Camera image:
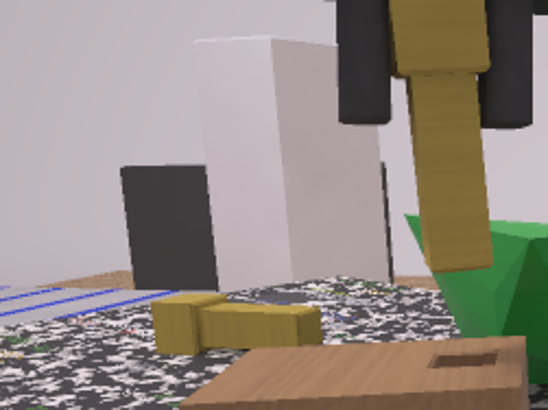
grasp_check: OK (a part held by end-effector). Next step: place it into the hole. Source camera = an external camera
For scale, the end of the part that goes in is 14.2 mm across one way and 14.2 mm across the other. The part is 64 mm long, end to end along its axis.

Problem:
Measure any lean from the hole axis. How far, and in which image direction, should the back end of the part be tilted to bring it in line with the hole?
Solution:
2° to the right
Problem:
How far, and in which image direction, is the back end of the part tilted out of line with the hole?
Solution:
2° to the left
